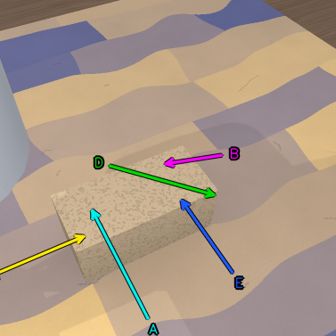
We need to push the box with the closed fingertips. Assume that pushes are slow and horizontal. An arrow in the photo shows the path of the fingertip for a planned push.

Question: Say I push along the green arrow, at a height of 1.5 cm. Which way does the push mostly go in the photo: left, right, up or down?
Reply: right

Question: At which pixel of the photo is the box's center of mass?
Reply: (136, 211)

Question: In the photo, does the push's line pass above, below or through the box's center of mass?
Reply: Above it

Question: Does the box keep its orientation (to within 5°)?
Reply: No.
